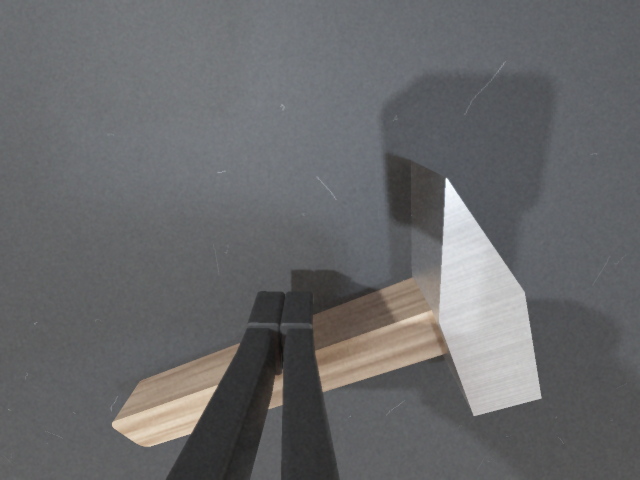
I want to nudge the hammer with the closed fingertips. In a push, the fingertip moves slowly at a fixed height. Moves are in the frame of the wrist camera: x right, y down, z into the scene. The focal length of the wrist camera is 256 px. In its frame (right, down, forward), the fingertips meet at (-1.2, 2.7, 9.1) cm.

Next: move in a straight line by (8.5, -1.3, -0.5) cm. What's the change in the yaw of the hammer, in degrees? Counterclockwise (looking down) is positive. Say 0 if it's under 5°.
-46

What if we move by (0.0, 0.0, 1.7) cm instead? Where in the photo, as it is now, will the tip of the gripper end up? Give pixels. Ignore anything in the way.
(291, 304)
